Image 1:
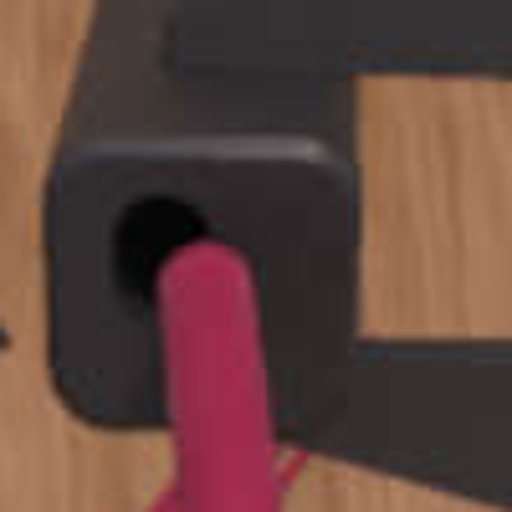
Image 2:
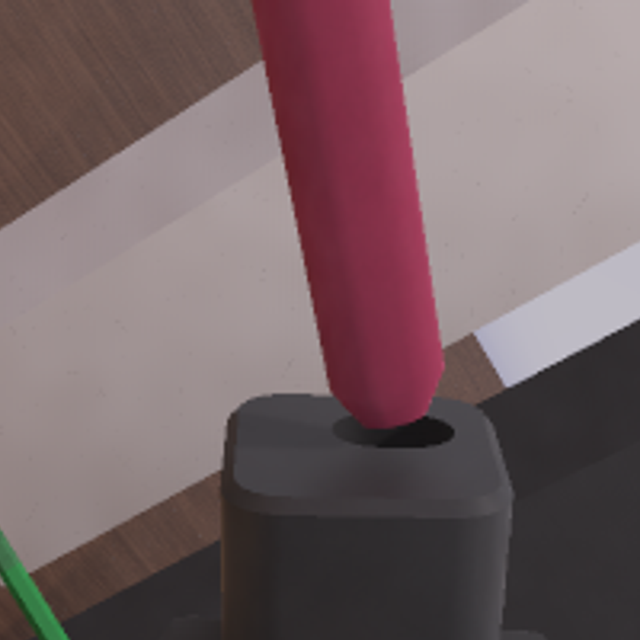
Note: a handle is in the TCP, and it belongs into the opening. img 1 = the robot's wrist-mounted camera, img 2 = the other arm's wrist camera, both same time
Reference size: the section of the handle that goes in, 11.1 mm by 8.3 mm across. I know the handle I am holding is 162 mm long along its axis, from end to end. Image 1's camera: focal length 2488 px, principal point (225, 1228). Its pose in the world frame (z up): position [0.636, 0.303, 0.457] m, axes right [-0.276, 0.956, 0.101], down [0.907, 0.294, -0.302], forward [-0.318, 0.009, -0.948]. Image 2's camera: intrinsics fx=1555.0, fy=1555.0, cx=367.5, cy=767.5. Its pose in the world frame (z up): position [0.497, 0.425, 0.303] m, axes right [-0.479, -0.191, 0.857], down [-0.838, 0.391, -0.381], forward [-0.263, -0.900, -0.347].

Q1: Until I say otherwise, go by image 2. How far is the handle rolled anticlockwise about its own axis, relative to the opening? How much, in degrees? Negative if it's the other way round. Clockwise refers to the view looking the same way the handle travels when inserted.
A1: 11
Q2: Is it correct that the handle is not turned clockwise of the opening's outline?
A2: Yes
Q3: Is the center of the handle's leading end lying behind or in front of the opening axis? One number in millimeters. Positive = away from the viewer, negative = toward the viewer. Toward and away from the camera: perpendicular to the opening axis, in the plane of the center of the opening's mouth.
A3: -4.1
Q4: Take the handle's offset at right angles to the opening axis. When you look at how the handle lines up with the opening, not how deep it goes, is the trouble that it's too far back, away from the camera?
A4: No
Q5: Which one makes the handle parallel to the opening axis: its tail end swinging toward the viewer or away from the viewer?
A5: Away
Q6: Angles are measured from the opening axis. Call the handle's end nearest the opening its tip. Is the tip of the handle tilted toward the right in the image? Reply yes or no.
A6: yes
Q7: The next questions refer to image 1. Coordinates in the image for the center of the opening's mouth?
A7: (162, 262)
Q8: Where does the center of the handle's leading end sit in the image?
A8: (205, 277)
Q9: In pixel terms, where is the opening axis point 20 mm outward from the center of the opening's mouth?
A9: (151, 339)
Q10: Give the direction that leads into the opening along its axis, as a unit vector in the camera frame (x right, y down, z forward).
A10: [0.03, -0.63, 0.77]
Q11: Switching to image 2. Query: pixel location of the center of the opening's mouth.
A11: (393, 430)
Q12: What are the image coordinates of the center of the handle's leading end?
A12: (393, 414)
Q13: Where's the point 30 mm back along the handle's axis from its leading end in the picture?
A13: (336, 89)
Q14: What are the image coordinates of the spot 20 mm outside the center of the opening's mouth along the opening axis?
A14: (402, 222)
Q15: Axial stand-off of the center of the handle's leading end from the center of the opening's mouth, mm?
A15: 3.1 mm
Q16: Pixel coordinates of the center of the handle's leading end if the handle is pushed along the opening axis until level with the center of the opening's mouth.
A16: (392, 445)
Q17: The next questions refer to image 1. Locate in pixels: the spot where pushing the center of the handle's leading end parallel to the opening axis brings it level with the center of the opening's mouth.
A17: (206, 266)
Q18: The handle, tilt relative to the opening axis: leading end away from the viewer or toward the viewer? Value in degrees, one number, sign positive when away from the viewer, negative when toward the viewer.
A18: -11
